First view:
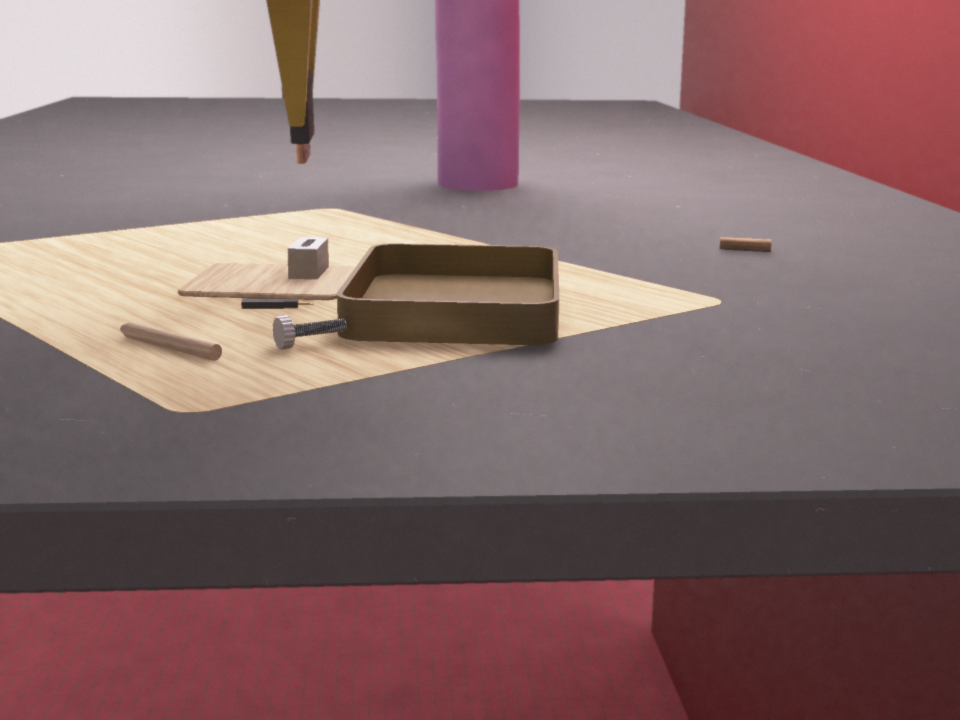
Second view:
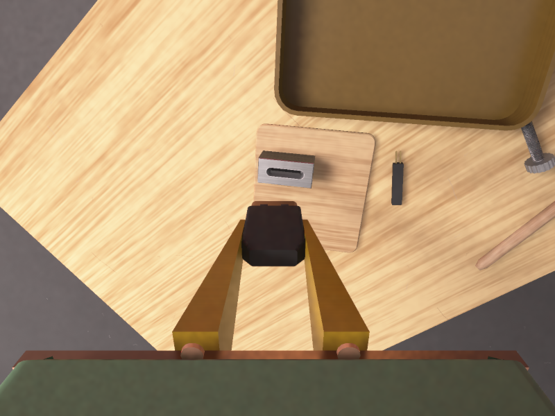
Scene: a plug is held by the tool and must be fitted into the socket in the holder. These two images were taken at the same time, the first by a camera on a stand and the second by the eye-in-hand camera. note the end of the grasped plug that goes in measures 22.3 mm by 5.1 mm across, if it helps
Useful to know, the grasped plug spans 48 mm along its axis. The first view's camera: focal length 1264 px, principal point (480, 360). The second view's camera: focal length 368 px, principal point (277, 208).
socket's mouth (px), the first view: (308, 242)
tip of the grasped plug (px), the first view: (303, 158)
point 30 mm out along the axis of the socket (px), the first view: (306, 187)
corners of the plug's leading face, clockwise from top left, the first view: (301, 153), (311, 153), (305, 164), (296, 163)
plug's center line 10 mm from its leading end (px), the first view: (302, 140)
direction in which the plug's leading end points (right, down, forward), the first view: [-0.01, 0.92, 0.40]
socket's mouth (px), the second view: (285, 173)
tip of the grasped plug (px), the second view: (274, 205)
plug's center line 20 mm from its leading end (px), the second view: (274, 224)
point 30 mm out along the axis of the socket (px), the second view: (278, 191)
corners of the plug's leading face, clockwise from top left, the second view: (251, 200), (296, 200), (296, 210), (252, 210)
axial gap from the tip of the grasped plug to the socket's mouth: 45 mm
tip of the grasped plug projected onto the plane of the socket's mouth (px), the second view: (285, 175)
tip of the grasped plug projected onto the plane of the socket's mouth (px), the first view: (305, 242)
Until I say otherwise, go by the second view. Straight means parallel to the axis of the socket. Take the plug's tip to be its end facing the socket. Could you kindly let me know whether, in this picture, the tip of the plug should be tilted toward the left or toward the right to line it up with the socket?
The tip should be tilted toward the right.
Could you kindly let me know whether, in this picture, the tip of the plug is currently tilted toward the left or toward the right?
The tip is tilted toward the left.
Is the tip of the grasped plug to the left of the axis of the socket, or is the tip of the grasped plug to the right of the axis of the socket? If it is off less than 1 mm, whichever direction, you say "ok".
ok
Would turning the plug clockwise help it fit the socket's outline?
Yes.
